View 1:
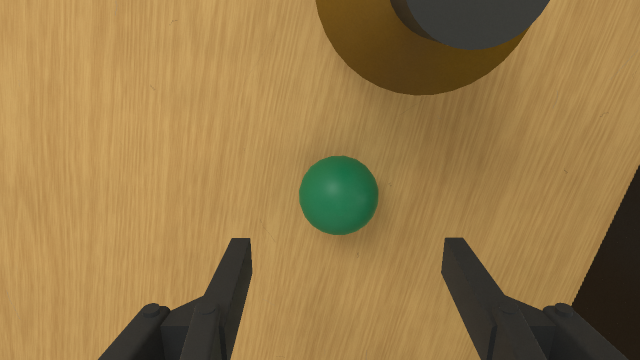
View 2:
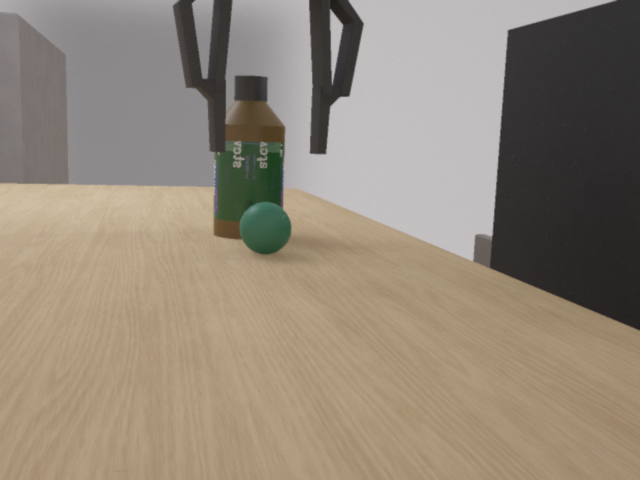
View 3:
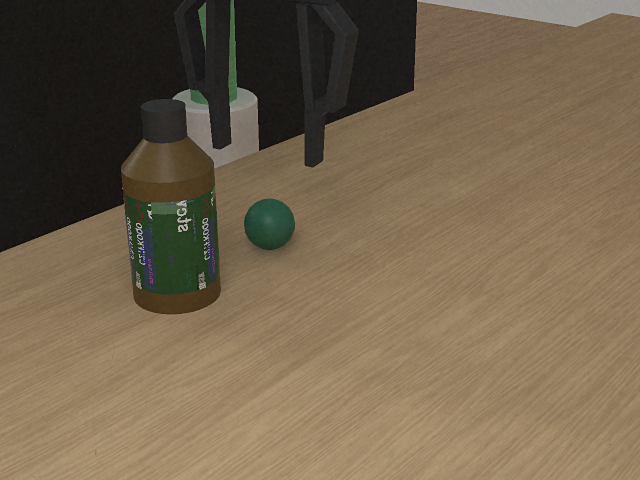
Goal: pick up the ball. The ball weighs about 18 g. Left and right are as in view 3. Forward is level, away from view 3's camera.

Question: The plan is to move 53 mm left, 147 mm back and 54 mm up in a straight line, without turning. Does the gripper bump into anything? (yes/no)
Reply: yes
